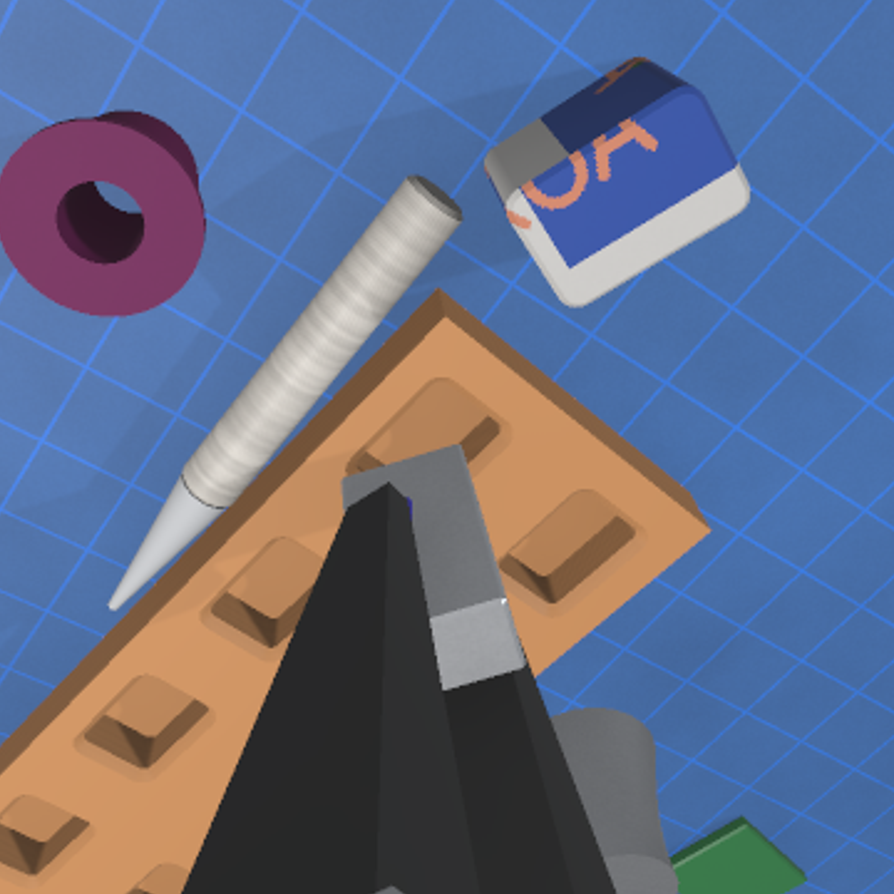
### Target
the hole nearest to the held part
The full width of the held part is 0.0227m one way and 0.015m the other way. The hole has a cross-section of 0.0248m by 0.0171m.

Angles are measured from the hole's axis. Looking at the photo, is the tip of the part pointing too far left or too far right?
It's pointing too far left.
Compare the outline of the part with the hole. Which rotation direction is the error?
Clockwise
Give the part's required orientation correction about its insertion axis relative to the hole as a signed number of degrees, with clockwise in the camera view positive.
-32°
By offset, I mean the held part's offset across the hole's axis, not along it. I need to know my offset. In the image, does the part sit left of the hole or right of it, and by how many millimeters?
Left of it, 4 mm
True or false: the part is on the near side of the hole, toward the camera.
False
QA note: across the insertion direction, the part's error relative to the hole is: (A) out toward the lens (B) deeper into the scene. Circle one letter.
B
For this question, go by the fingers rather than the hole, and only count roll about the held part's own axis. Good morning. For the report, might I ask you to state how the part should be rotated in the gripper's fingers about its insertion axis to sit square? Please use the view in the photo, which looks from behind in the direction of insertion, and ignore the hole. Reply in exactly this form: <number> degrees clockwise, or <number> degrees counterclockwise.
22 degrees counterclockwise
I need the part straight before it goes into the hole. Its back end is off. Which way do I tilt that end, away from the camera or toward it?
Toward the camera.
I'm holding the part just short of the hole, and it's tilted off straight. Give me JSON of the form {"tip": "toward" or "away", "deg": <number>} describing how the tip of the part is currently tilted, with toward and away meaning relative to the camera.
{"tip": "toward", "deg": 3}
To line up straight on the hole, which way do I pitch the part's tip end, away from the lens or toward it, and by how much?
Away from the lens, 3°
